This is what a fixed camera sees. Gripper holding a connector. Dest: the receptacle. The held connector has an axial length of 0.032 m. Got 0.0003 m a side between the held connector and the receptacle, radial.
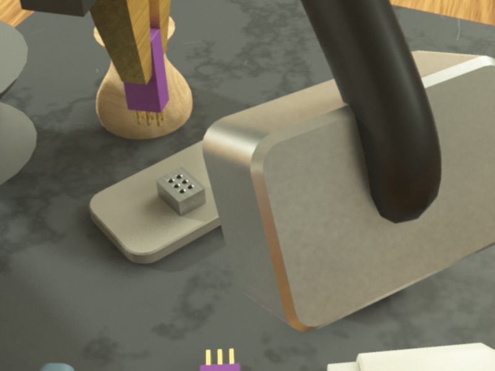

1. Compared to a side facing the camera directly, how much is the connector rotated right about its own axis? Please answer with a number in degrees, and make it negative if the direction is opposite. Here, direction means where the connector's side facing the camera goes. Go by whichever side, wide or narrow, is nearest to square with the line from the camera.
-24
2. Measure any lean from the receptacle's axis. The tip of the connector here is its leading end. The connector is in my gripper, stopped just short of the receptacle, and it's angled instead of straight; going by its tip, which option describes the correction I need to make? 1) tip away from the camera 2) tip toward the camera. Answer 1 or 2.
1
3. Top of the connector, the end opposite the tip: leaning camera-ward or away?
Away
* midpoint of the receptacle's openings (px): x=180, y=183
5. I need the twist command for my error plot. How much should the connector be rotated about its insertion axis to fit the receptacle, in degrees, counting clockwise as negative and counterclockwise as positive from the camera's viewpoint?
-37°
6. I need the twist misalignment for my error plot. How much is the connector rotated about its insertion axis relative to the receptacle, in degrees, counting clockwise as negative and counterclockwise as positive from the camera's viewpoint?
37°
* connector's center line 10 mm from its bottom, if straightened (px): x=147, y=97
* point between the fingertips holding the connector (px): x=144, y=67
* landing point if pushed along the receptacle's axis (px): x=159, y=185
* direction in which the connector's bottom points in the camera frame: [0.05, 0.79, 0.61]
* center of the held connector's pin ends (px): x=151, y=121
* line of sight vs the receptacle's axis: 48 degrees
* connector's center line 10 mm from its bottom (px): x=147, y=95
